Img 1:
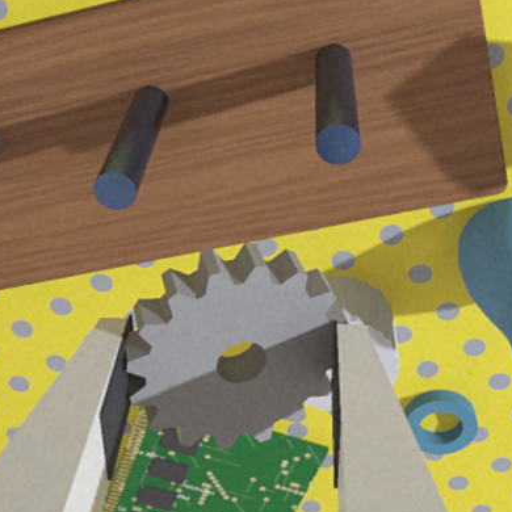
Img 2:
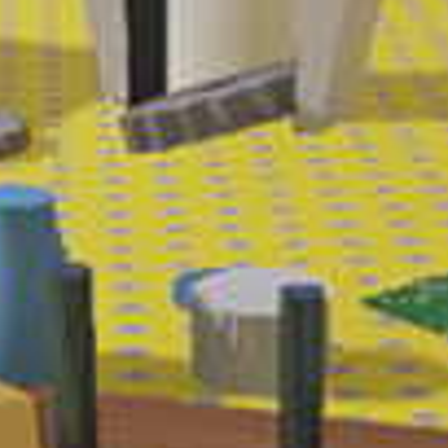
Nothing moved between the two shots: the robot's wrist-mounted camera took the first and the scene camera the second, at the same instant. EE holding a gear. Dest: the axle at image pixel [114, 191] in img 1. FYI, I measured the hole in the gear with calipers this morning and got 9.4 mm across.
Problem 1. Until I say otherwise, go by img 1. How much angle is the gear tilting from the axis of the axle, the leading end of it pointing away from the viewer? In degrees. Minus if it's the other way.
5
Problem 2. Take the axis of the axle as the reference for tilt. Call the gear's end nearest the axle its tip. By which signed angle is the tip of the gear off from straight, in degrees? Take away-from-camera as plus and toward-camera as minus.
+5°
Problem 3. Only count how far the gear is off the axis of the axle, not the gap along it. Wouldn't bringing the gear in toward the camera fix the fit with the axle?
Yes
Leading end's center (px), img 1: (232, 336)
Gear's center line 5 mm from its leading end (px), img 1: (238, 353)
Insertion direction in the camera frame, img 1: [0.05, -0.47, 0.88]
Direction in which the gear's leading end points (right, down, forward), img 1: [-0.26, -0.45, 0.85]
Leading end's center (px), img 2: (227, 124)
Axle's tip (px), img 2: (302, 290)
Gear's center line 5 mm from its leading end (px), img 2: (221, 100)
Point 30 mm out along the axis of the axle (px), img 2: (304, 138)
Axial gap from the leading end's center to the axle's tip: 25.2 mm
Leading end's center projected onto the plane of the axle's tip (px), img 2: (228, 245)
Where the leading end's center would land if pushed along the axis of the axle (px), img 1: (241, 260)
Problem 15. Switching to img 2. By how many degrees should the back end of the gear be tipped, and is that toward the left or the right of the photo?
16°, toward the right.
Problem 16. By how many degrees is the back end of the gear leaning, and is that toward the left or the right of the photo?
16°, toward the left.
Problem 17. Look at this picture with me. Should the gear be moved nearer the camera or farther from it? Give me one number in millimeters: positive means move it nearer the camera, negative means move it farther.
+27.0 mm
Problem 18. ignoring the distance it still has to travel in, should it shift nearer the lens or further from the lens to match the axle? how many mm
nearer the lens, 27.0 mm
